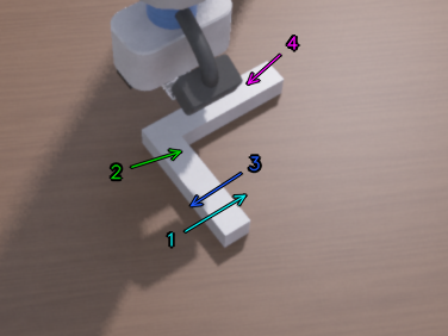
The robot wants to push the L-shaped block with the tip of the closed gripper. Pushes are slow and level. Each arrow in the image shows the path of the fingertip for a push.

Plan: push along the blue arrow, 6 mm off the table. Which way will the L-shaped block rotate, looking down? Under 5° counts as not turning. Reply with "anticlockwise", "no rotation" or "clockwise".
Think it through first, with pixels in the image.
The push goes from (240, 173) to (191, 205).
In the image, it goes mostly left.
The center of mass is at (209, 143).
The push's line passes below the center of mass.
Pushing left, below the center of mass, turns it clockwise.
Answer: clockwise
